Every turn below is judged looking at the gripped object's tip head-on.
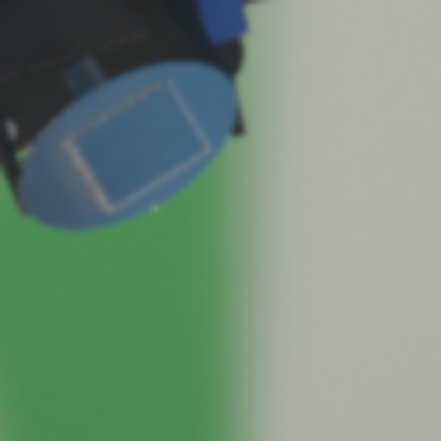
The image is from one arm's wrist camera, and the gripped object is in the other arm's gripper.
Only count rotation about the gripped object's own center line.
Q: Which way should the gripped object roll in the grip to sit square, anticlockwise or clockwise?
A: clockwise
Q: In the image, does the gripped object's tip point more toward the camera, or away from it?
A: toward
